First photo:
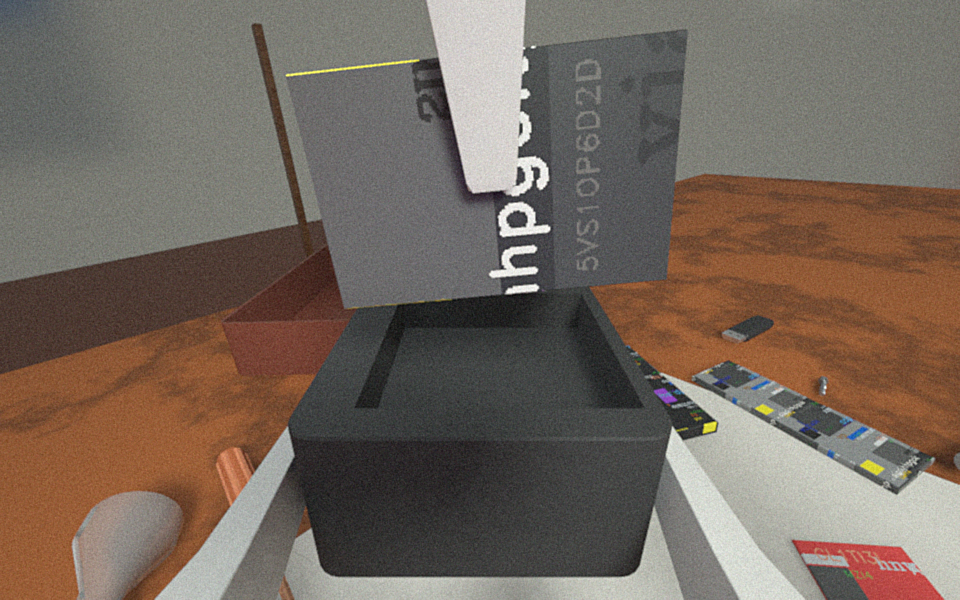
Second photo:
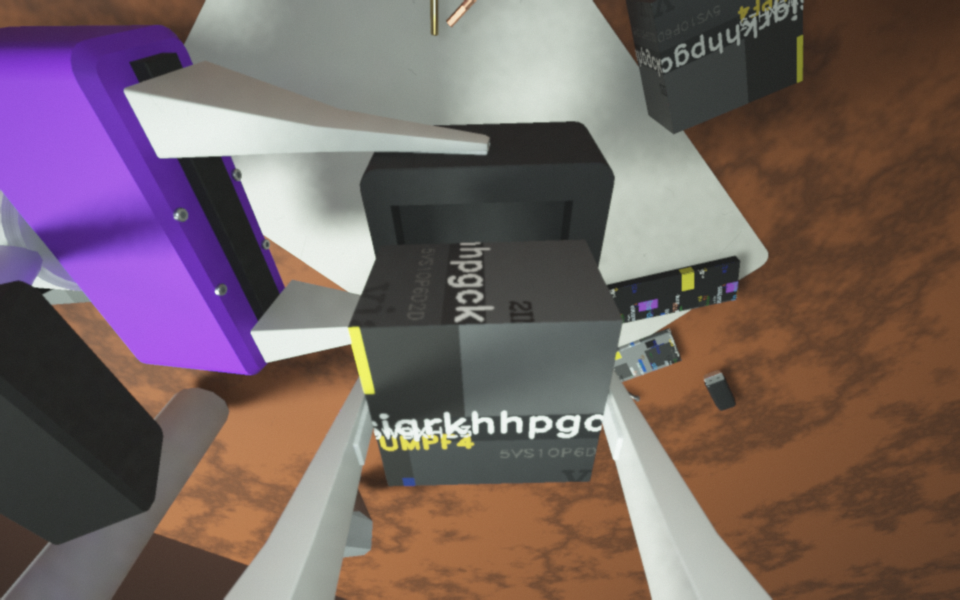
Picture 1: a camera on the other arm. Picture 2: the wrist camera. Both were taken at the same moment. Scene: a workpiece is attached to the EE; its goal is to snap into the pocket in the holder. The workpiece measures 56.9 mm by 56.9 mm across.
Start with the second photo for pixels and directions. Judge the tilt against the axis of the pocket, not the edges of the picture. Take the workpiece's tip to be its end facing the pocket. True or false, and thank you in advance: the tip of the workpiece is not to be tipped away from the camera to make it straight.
True
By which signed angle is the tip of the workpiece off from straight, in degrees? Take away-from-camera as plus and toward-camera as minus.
+5.7°
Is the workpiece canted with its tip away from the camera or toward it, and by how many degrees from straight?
Tip away from the camera, 5.7°
